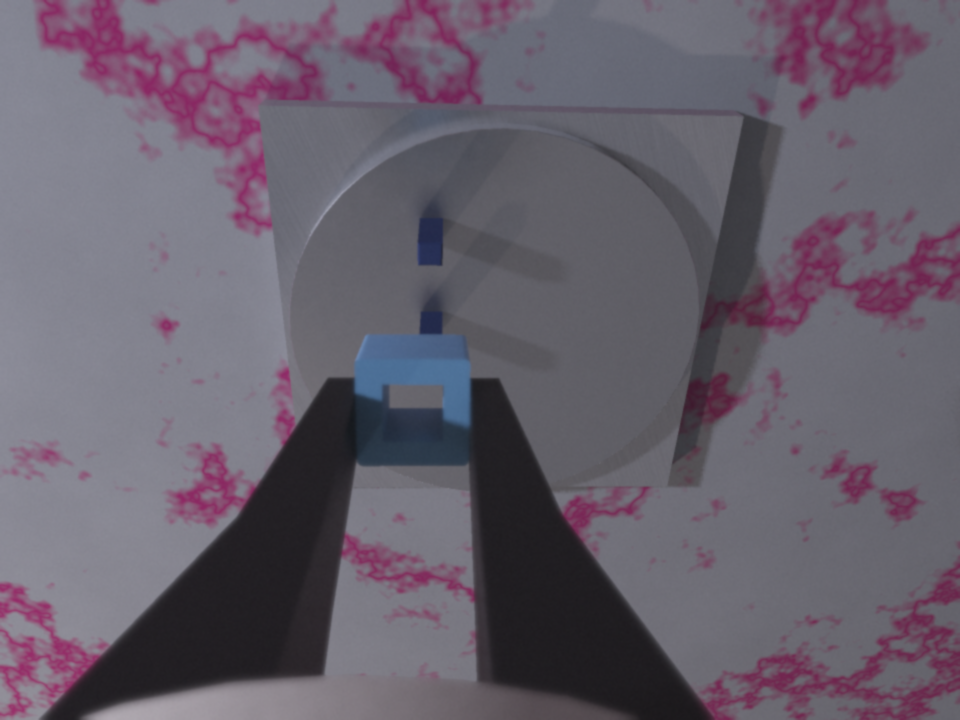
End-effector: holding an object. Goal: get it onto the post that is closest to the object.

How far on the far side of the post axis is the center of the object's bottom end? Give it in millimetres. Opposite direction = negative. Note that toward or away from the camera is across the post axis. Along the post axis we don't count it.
+0.2
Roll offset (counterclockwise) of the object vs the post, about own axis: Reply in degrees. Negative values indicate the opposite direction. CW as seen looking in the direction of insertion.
0
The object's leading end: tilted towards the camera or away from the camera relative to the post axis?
Away
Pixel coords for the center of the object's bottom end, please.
(416, 382)
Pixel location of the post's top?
(430, 254)
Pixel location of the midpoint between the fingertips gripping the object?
(414, 400)
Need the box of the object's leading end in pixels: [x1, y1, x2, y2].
[364, 333, 466, 429]
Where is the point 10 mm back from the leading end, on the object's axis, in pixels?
(414, 397)
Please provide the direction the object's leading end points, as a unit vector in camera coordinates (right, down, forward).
[-0.05, -0.26, 0.96]
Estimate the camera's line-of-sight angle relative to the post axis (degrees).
23
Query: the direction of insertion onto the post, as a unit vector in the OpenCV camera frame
[-0.04, -0.50, 0.86]
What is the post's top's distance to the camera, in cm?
22.3 cm
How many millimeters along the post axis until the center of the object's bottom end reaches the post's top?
71.8 mm
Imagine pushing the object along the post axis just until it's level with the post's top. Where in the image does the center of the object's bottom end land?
(424, 255)
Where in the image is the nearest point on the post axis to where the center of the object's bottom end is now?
(423, 382)
